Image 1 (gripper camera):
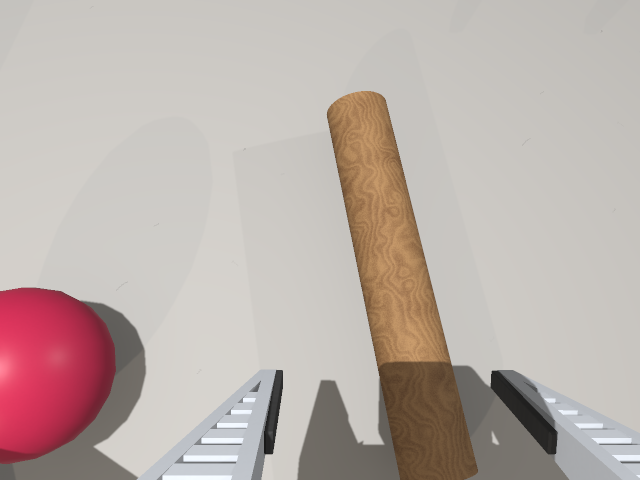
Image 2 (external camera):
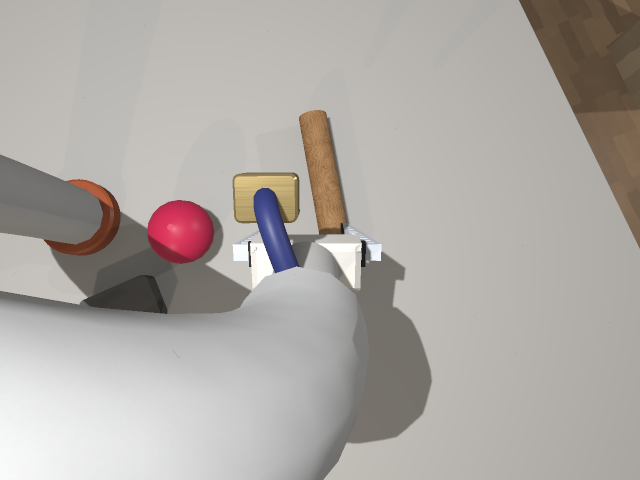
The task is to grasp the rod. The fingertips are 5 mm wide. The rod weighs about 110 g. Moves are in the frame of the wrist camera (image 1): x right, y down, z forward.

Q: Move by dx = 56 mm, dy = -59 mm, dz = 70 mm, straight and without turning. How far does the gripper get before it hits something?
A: All the way
